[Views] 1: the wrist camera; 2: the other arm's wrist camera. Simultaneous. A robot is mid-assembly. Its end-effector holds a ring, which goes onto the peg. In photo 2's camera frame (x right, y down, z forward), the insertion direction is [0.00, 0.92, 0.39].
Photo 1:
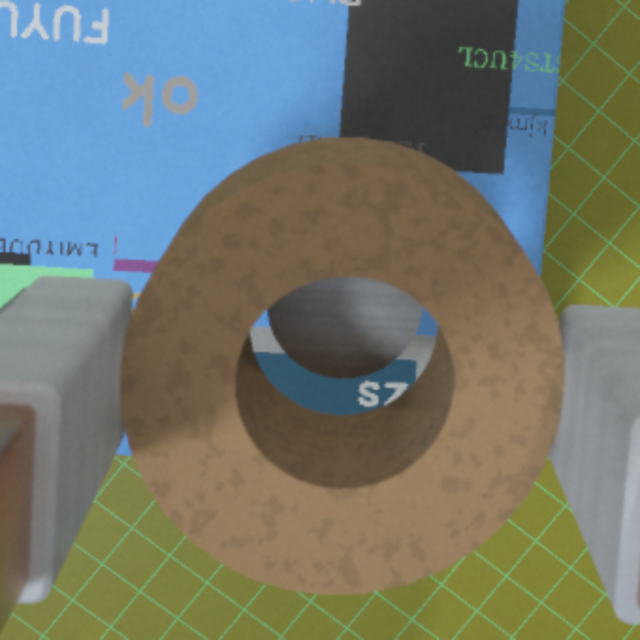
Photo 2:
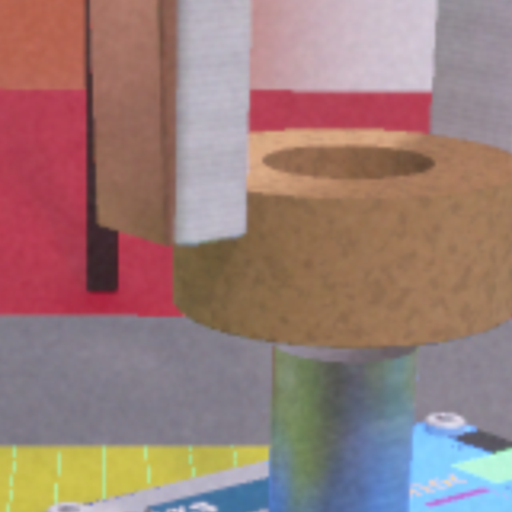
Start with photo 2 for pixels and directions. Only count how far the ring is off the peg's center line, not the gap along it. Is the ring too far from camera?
Yes

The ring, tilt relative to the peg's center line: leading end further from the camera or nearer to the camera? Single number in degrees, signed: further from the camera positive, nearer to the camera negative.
0.3

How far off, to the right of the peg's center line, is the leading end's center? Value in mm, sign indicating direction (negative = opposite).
-1

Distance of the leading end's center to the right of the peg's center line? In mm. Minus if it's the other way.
-1

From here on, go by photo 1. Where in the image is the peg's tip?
x=345, y=303

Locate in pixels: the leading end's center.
x=344, y=324

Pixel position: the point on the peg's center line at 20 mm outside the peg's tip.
x=345, y=362

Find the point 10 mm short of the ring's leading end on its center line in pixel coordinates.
x=344, y=354

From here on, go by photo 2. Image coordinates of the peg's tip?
x=345, y=342

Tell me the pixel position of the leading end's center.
x=342, y=301

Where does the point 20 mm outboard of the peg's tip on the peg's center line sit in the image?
x=352, y=189

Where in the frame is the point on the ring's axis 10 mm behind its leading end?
x=345, y=225

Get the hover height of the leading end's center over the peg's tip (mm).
5 mm

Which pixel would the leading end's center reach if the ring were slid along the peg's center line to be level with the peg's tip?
x=341, y=340

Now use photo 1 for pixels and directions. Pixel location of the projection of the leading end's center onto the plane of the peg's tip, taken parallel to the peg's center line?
x=344, y=310
